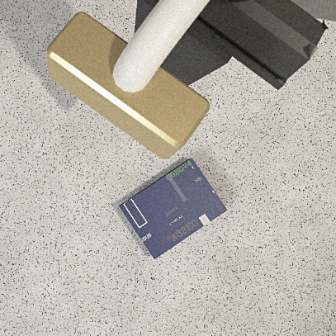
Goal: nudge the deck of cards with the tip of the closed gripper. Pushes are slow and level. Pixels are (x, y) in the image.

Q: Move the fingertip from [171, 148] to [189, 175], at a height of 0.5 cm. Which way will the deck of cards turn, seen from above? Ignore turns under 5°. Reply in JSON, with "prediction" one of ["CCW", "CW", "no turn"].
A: {"prediction": "CW"}
